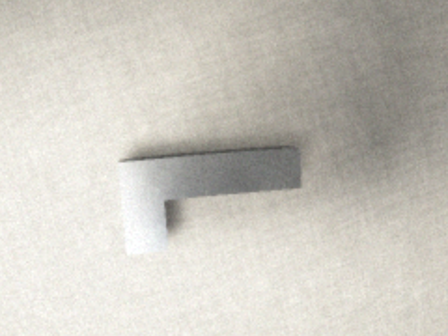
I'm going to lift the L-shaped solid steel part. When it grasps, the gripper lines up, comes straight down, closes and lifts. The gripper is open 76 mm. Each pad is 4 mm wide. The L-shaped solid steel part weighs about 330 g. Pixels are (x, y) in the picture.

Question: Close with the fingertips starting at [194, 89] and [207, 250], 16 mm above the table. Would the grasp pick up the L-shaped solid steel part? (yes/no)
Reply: yes
